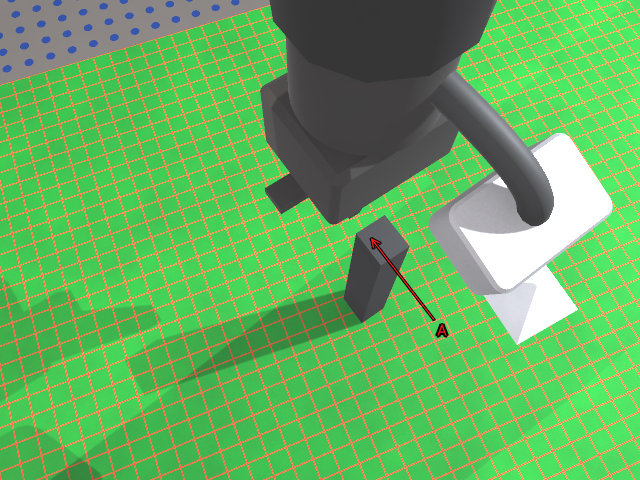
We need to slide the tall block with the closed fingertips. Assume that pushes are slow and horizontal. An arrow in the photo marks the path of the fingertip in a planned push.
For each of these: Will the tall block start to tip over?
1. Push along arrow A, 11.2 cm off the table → Yes.
